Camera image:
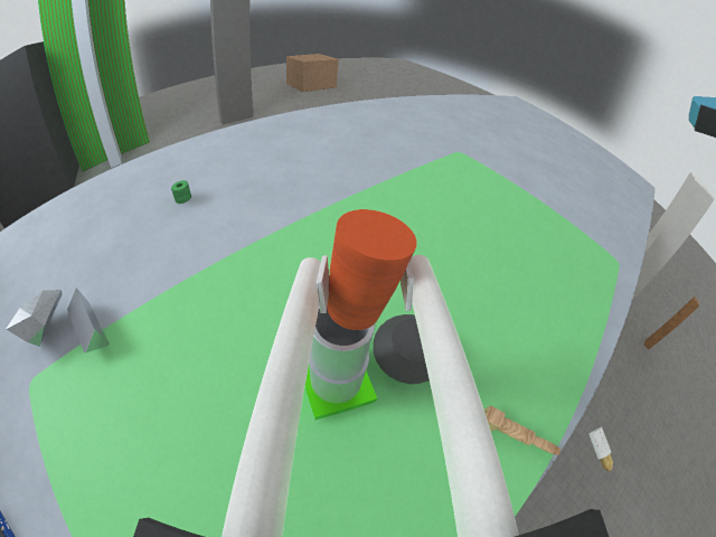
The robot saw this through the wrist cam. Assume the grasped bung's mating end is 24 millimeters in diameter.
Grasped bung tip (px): (353, 308)
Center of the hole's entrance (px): (342, 321)
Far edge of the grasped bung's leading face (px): (355, 289)
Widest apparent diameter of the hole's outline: 55 px
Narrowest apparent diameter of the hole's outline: 47 px
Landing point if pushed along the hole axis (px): (349, 332)
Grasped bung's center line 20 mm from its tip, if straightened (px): (358, 275)
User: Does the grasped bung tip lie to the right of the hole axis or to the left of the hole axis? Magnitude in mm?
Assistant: Right, 4 mm
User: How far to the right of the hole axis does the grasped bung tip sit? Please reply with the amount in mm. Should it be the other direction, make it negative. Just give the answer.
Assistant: 4
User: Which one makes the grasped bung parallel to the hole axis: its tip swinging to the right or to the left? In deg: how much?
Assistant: Right, 6 deg
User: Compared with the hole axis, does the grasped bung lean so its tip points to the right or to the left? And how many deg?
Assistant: Left, 6 deg
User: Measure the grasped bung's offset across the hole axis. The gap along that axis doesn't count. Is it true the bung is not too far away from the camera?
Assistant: Yes
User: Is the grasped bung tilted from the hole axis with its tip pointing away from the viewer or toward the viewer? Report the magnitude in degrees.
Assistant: Toward, 7 deg
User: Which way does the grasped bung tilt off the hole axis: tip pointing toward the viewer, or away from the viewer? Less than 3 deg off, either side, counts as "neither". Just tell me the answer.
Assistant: Toward
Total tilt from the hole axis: 9 deg
